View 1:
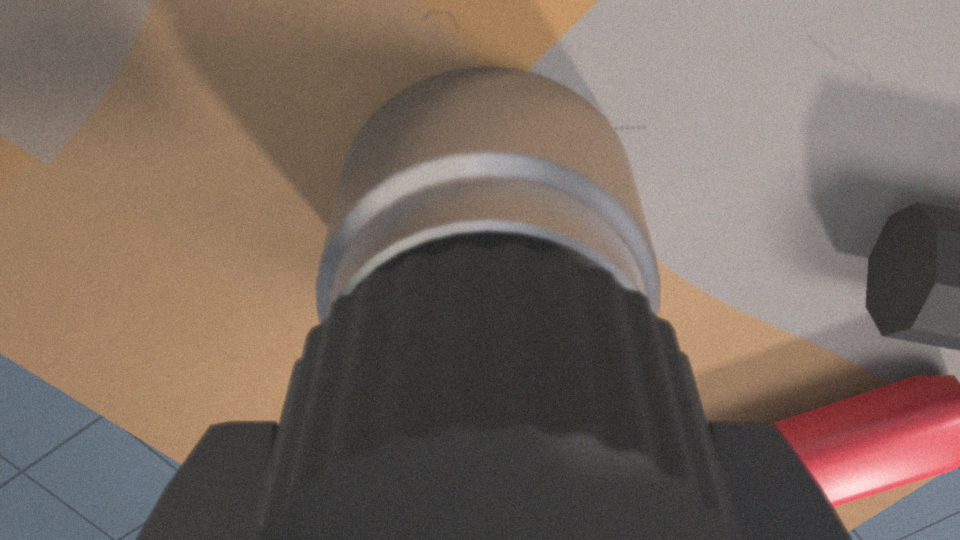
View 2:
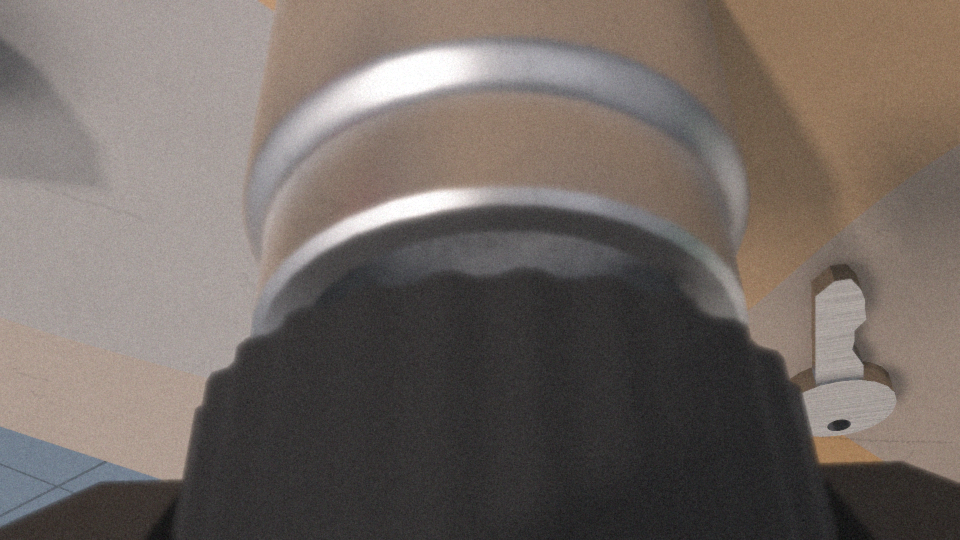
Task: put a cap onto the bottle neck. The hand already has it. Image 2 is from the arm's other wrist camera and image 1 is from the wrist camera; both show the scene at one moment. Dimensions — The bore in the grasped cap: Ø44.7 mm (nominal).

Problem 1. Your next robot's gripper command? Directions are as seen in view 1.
It's lined up and straight, so slide it straight on.
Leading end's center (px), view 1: (491, 416)
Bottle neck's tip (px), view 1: (488, 370)
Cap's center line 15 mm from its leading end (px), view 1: (493, 508)
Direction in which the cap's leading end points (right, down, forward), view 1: [0.00, -0.53, 0.85]
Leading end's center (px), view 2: (499, 452)
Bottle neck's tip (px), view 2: (499, 362)
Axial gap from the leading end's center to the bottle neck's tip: 8.8 mm
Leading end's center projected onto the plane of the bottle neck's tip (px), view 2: (496, 361)
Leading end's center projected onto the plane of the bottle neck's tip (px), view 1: (491, 370)
